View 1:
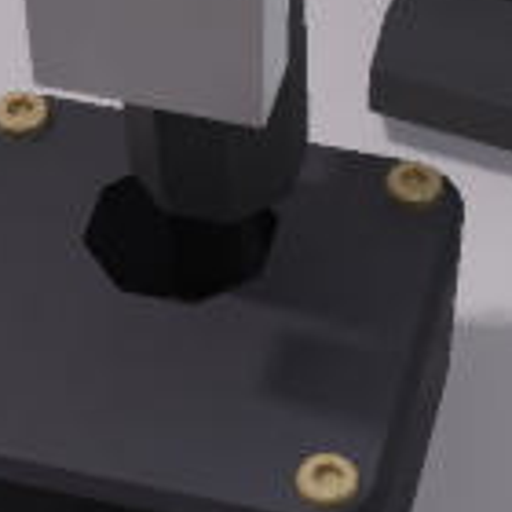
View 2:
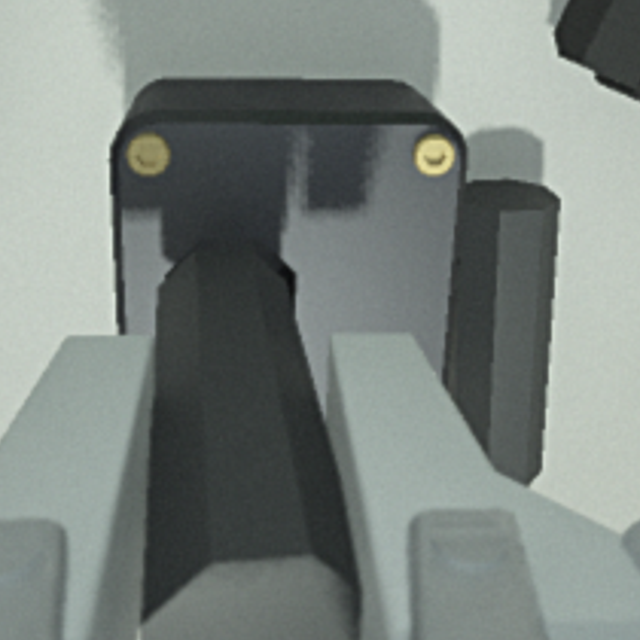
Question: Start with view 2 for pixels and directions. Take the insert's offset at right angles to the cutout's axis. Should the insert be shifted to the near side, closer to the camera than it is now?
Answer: No
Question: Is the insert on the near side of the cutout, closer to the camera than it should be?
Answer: Yes
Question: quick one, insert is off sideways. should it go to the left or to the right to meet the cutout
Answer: to the right
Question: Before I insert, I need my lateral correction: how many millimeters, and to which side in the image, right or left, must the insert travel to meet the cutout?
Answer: 1 mm, right
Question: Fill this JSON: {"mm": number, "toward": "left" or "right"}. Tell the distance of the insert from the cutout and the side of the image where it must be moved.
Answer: {"mm": 1, "toward": "right"}
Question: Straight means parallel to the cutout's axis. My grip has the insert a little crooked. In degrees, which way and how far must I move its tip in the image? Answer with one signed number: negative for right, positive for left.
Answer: -3°
